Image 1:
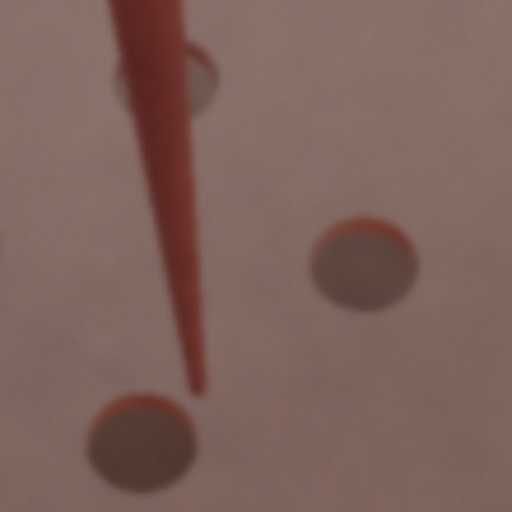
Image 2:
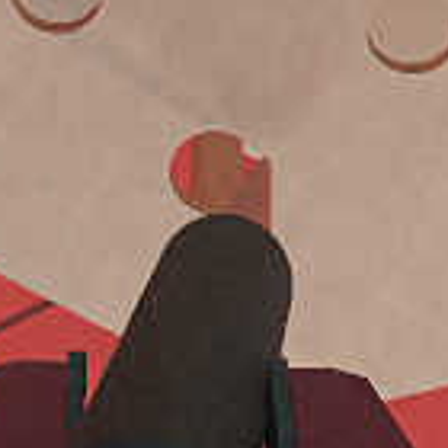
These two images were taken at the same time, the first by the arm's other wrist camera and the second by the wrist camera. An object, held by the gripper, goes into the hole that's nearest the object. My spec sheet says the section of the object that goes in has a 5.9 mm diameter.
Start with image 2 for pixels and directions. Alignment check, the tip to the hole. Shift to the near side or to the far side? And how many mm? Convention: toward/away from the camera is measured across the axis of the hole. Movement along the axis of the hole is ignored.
Far side, 2.2 mm
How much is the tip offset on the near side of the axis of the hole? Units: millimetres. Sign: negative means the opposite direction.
2.2
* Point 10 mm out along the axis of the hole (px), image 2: [214, 231]
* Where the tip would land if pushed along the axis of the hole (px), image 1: [199, 410]
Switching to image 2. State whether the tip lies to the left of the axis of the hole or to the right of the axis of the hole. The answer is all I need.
Right
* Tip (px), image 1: [198, 390]
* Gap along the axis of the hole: 2.8 mm
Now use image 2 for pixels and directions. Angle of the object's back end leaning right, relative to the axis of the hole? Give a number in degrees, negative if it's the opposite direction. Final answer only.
-4
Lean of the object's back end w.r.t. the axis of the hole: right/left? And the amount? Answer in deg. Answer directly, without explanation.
Left, 4°
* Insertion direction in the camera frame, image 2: [0.07, -0.23, 0.97]
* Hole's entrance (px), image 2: [215, 173]
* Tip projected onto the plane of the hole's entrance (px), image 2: [263, 149]
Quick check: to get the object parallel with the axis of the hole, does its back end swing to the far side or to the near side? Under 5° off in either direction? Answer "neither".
Far side
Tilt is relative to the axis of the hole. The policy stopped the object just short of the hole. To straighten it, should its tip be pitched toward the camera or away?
Its tip should be pitched toward the camera.
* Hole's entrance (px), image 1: [141, 442]
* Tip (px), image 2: [264, 164]
